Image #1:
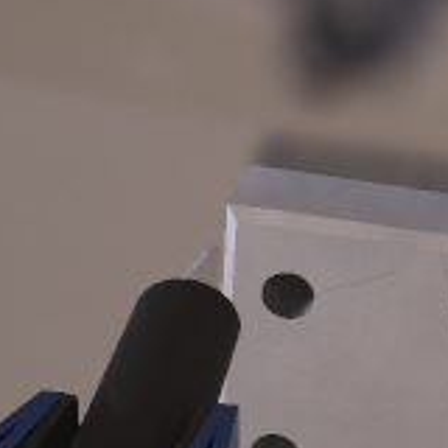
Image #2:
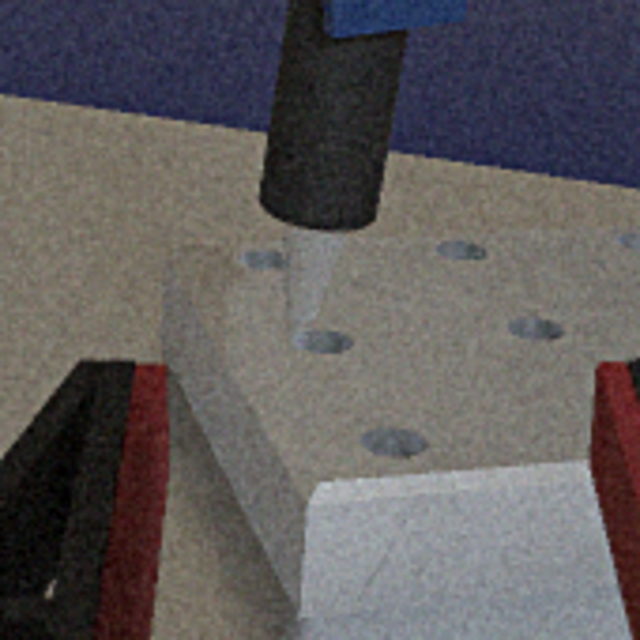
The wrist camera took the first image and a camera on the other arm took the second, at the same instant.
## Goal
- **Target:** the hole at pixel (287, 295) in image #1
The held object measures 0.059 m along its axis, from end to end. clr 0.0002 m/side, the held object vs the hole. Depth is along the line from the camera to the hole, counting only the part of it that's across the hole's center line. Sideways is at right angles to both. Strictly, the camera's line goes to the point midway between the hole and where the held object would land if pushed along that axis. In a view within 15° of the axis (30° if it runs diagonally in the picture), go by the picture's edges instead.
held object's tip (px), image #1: (215, 249)
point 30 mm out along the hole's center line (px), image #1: (249, 395)
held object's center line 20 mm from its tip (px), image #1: (183, 330)
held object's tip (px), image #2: (294, 348)
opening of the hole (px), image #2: (393, 442)
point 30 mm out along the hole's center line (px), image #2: (411, 226)
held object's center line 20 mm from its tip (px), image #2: (320, 190)
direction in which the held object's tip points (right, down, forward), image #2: [-0.15, 0.95, 0.28]
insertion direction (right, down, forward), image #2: [-0.06, 0.94, 0.34]
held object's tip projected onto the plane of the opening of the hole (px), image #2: (286, 481)
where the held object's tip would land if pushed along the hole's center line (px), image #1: (242, 199)
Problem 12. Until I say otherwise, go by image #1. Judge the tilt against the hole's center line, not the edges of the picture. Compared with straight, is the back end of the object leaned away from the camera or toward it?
Away from the camera
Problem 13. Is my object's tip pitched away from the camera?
No.
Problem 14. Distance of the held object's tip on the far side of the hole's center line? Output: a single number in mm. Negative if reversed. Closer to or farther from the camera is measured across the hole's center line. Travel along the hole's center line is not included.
-13
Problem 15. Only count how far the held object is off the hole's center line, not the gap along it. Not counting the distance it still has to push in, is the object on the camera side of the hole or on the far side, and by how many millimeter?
On the camera side, 13 mm.
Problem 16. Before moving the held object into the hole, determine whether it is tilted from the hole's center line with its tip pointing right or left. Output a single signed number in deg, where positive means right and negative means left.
-4
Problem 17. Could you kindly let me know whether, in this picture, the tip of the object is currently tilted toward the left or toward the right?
The tip is tilted toward the left.
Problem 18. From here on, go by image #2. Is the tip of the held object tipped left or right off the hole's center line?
left
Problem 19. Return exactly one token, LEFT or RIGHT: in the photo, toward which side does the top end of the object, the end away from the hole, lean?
RIGHT
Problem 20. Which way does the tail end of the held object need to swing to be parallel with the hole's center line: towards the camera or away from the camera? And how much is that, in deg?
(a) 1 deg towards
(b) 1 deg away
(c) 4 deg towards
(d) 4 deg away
c
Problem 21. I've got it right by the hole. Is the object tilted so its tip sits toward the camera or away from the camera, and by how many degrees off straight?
Tip toward the camera, 4°
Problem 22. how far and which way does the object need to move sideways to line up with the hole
13 mm right
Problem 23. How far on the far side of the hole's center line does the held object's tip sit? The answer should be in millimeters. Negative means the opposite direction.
-13
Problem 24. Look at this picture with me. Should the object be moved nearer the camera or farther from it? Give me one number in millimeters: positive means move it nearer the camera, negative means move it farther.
-13 mm
